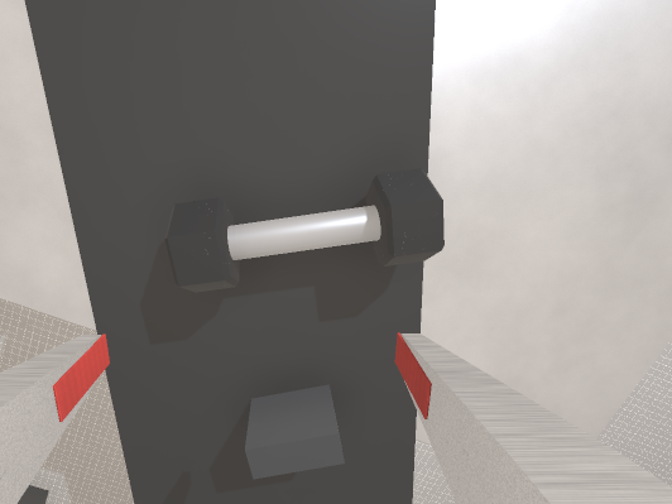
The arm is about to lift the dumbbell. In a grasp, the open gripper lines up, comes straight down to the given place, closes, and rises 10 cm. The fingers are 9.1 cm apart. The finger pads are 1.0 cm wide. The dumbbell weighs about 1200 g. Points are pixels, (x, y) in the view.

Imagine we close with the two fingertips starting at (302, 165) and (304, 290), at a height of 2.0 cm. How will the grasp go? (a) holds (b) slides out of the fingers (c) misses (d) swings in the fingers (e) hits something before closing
a
